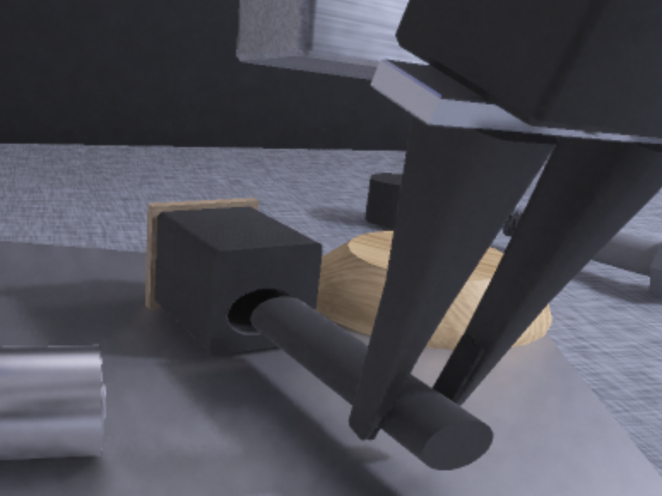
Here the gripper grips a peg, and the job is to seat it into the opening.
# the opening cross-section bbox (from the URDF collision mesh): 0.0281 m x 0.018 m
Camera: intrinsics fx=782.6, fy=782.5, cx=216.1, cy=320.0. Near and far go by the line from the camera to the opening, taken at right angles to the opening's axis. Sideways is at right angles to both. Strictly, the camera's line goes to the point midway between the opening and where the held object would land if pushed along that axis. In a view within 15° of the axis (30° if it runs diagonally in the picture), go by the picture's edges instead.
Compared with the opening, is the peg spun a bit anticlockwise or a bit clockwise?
clockwise
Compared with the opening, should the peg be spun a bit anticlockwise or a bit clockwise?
anticlockwise
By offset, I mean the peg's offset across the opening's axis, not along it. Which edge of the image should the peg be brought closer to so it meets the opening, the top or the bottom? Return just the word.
bottom
